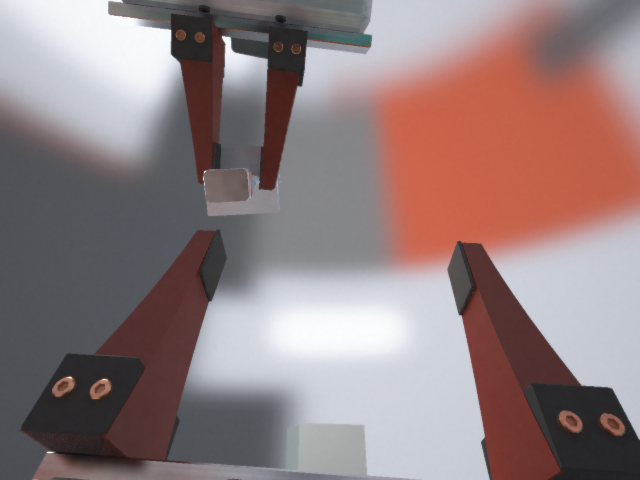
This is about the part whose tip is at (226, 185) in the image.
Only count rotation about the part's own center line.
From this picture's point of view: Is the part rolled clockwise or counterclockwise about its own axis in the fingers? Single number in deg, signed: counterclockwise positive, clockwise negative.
8
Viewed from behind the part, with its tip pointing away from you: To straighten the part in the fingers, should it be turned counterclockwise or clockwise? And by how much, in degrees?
Counterclockwise, 8°
